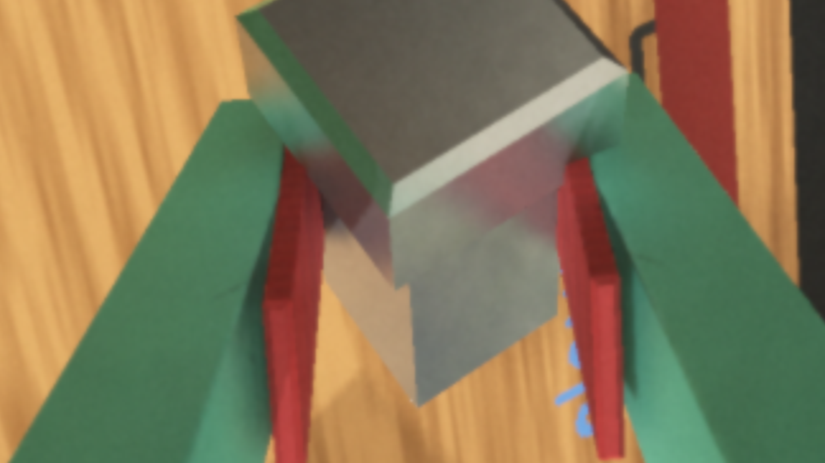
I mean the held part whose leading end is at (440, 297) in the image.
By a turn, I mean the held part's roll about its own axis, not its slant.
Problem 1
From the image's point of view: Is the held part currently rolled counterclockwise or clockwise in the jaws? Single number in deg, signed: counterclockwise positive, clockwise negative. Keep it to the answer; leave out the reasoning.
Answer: 31

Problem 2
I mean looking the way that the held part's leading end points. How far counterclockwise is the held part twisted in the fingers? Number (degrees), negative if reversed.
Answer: 31

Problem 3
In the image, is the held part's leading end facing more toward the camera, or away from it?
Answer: away

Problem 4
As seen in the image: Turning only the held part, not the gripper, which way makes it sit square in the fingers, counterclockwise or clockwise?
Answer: clockwise

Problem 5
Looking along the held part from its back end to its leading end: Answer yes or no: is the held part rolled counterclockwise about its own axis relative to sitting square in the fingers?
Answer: yes
